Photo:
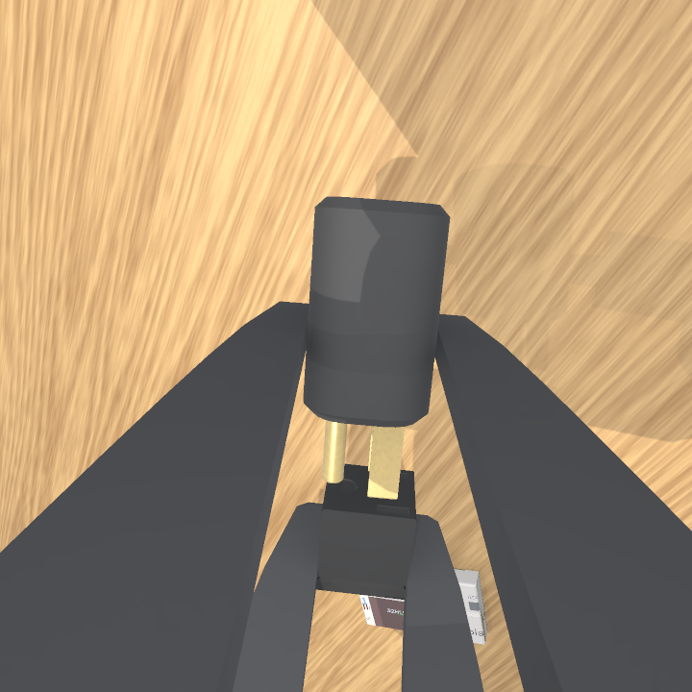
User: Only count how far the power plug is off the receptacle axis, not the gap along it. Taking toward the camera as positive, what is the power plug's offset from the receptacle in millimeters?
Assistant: 2 mm
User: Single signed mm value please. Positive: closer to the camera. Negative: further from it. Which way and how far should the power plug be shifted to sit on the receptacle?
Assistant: -2
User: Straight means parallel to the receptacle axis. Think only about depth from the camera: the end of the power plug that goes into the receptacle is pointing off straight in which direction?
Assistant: Toward the camera
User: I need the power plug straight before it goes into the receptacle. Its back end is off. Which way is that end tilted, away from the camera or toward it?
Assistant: Away from the camera.
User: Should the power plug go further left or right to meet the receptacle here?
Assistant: right
